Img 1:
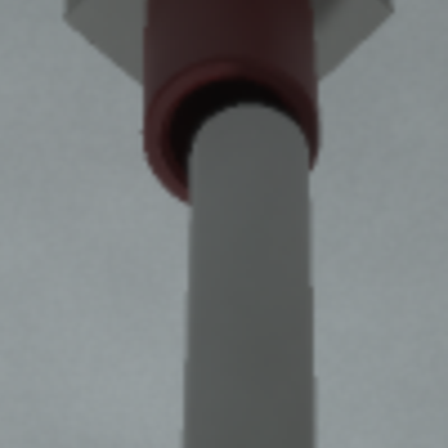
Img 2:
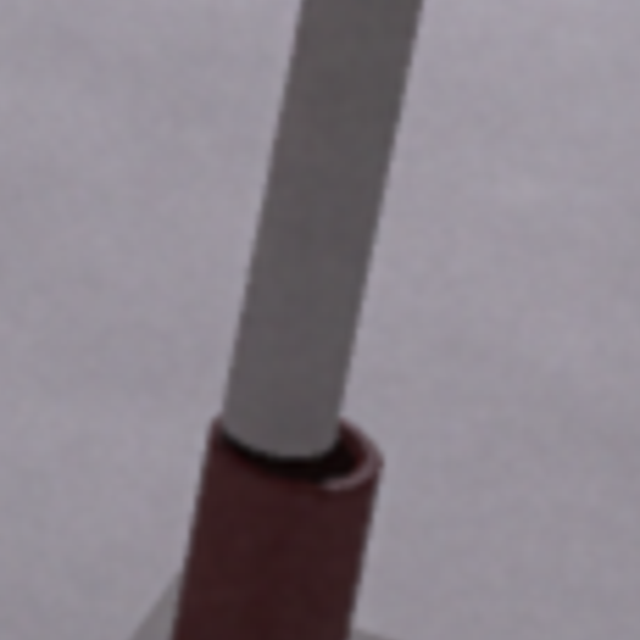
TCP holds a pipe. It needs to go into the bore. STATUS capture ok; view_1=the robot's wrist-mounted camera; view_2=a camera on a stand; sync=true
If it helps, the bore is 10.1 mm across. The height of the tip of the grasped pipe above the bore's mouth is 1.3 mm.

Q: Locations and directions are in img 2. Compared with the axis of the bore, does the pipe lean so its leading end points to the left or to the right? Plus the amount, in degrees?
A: 0.5° left

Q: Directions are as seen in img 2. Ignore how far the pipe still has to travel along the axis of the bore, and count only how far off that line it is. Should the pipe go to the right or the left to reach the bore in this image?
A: The right

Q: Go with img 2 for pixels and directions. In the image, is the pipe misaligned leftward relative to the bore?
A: Yes

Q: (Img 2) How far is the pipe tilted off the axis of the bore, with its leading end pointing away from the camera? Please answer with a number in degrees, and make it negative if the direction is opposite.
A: -1.2

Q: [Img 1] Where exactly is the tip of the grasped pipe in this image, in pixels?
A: (250,158)

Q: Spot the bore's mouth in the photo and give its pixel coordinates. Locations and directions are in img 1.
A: (231,139)

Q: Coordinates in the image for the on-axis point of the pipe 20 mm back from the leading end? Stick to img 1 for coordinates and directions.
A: (249,300)

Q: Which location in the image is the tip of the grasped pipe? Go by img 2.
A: (277,426)

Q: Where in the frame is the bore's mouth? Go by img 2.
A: (296,444)

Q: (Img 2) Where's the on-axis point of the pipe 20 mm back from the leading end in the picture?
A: (321,204)

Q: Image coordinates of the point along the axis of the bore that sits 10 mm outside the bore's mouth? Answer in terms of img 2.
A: (316,335)

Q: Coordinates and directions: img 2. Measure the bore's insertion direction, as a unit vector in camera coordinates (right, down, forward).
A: [-0.15, 0.95, 0.29]

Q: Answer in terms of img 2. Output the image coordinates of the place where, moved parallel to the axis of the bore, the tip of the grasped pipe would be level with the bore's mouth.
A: (275,439)

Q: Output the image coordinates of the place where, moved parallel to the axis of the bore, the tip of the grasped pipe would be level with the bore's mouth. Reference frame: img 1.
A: (250,149)
